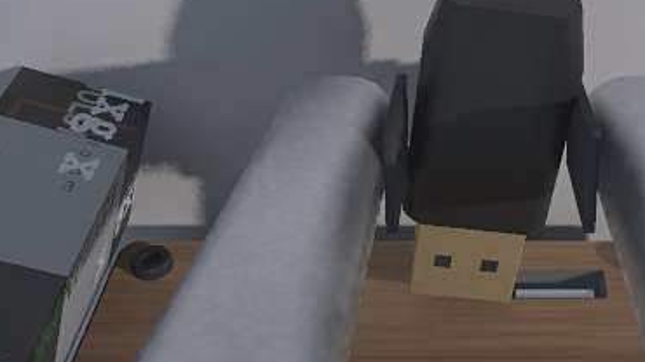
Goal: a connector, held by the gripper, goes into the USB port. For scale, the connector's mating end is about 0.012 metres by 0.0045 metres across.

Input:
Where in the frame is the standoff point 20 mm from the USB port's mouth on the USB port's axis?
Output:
x=564, y=153
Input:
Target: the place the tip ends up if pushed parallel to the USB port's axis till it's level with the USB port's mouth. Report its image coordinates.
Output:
x=459, y=302
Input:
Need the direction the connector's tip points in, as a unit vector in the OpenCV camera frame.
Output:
[-0.14, 0.79, 0.60]
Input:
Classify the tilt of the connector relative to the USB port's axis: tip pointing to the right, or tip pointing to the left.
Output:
left
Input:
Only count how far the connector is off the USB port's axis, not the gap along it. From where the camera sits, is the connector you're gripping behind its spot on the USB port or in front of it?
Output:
In front
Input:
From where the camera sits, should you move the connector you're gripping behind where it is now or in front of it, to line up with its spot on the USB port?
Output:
Behind
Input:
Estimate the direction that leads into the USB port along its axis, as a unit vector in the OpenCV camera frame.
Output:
[0.00, 0.80, 0.60]
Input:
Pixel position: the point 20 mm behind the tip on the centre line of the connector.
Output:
x=484, y=151
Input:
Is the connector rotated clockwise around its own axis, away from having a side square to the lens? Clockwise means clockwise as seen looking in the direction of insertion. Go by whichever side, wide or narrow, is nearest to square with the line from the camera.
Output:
no
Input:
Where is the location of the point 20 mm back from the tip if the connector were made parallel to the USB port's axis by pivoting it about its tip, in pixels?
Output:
x=458, y=149
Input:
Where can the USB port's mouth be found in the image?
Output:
x=554, y=283
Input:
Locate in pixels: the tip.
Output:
x=459, y=285
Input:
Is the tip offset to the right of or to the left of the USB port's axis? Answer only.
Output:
left
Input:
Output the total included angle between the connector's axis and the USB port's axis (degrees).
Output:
8
